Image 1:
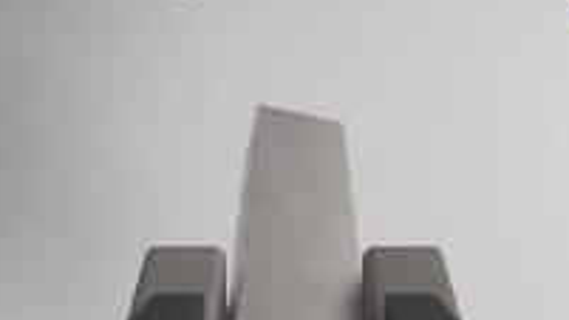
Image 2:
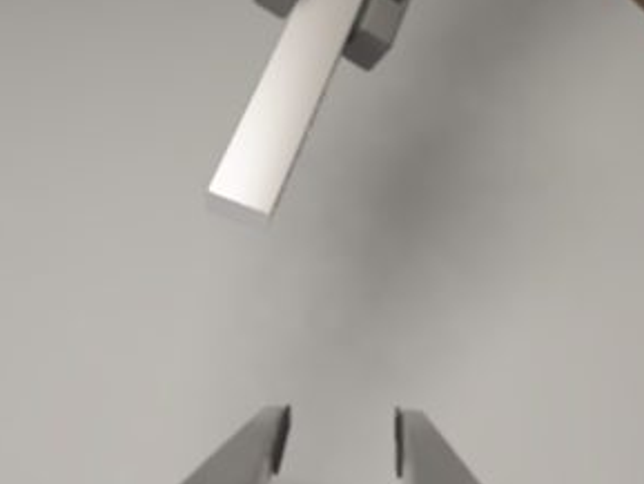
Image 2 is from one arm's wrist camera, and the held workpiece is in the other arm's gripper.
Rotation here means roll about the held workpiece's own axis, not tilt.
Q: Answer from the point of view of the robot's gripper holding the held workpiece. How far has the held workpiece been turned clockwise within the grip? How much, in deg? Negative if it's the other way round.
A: 13
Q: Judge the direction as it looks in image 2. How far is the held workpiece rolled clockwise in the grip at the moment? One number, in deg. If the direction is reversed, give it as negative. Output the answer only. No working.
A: -13
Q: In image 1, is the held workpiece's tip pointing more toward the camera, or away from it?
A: away
